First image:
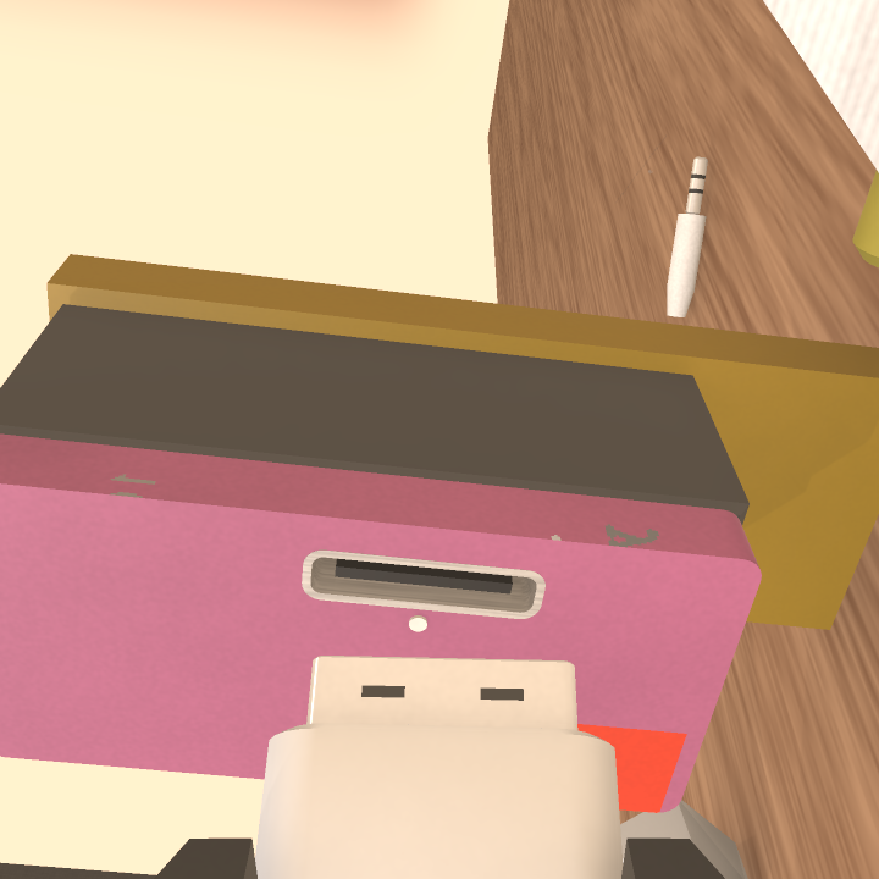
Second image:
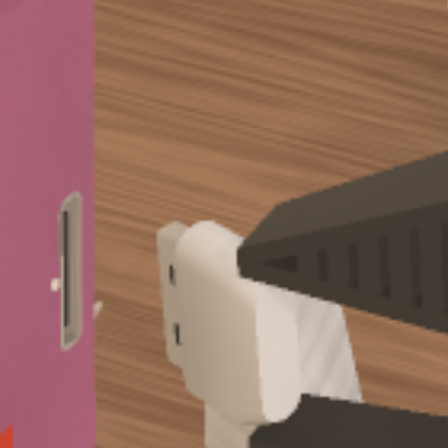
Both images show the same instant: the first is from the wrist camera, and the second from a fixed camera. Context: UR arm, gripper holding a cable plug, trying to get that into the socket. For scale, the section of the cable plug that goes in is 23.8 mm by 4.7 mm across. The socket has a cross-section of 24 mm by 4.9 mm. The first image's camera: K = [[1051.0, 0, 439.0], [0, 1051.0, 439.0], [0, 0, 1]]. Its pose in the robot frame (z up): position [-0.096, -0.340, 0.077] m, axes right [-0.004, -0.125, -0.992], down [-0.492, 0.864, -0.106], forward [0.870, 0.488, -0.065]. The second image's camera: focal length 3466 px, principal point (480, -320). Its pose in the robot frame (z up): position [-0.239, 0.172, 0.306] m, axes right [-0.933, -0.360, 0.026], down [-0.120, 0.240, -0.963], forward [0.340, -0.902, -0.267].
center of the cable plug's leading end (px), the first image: (443, 667)
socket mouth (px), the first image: (423, 585)
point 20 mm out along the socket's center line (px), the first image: (420, 726)
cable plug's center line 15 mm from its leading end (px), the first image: (439, 836)
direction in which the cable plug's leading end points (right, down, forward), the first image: [0.03, -0.82, 0.57]
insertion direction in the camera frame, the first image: [0.00, -0.52, 0.85]
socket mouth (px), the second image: (70, 271)
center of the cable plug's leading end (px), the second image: (173, 291)
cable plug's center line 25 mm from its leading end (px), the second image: (275, 350)
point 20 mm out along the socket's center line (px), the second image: (184, 295)
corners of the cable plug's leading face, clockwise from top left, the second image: (155, 229), (179, 218), (190, 350), (167, 362)
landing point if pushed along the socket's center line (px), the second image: (82, 271)
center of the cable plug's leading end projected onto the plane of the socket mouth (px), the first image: (443, 559)
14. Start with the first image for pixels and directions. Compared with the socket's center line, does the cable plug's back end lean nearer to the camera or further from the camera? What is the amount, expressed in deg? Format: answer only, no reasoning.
further, 24 degrees
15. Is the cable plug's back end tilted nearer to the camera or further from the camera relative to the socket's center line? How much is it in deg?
further, 24 degrees
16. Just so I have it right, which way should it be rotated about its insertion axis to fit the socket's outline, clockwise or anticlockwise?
Clockwise
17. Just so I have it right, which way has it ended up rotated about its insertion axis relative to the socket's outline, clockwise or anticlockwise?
Anticlockwise
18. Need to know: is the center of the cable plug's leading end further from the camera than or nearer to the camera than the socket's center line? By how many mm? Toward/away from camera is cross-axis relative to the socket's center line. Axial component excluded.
nearer, 3.5 mm
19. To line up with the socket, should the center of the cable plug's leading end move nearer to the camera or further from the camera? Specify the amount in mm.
further, 3.5 mm
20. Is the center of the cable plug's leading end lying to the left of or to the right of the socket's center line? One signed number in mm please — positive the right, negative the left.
+2.0
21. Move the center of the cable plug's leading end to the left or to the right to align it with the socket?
left
